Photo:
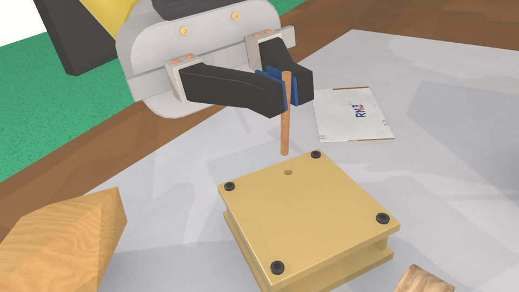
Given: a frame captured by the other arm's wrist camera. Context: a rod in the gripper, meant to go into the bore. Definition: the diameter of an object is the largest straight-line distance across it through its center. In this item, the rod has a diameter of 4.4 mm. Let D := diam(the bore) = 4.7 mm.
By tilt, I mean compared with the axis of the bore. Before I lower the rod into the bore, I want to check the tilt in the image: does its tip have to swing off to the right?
Yes
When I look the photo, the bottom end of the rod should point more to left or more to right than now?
right
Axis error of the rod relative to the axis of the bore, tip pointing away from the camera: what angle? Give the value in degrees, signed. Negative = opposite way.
5
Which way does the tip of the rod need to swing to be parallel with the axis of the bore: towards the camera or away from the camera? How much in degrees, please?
5° towards
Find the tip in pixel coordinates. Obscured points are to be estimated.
(284, 152)
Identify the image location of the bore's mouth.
(288, 172)
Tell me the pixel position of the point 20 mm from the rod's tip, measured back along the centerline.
(285, 123)
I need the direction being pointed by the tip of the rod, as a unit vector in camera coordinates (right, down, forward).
[0.03, 0.76, 0.65]
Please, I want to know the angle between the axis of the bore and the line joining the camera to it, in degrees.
50
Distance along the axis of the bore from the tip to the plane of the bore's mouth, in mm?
12.1 mm
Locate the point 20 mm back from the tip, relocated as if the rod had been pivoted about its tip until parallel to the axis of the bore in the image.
(282, 121)
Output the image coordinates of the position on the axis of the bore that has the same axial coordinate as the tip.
(287, 155)
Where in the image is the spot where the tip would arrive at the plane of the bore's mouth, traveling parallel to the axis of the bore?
(285, 170)
